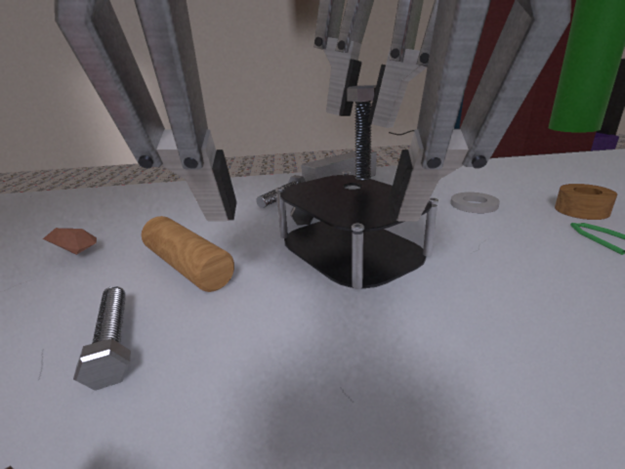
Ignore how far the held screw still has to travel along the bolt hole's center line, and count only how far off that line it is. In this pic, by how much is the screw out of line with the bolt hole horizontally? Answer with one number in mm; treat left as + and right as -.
-6.3 mm
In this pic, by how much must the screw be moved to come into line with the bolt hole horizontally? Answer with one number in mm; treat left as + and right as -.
+6.3 mm
